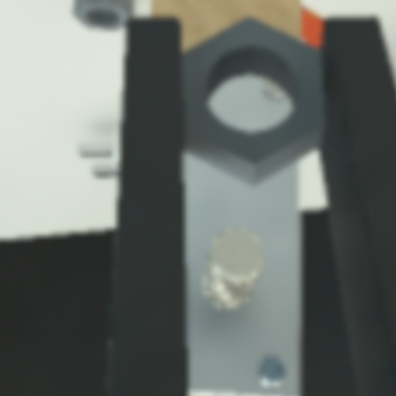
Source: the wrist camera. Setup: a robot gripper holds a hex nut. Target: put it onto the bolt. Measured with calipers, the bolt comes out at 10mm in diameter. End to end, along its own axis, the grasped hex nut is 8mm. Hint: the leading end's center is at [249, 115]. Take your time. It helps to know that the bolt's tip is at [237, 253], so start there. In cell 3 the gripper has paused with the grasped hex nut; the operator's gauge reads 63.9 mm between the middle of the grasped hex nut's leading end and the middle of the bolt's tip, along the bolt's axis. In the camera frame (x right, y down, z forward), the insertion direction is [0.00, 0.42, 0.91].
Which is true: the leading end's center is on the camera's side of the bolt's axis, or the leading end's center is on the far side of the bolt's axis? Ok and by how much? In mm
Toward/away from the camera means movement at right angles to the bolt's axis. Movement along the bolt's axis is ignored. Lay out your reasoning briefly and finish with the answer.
Leading end at [249, 115], bolt at [237, 253]
Gap along the axis ≈ 63.9 mm
Pushed straight on, it lands at [212, 259]
Its miss has a component of 12.5 px towards the camera
Scale that way ≈ 5.3 px/mm
Offset = 12.5 / 5.3 = 2.4 mm
So: 2.4 mm to the camera's side
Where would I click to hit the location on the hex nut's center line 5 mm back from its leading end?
[250, 99]
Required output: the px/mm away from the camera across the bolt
5.3
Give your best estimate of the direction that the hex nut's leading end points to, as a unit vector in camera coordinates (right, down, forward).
[0.09, 0.38, 0.92]
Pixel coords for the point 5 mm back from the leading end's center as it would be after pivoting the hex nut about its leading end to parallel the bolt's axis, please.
[254, 97]
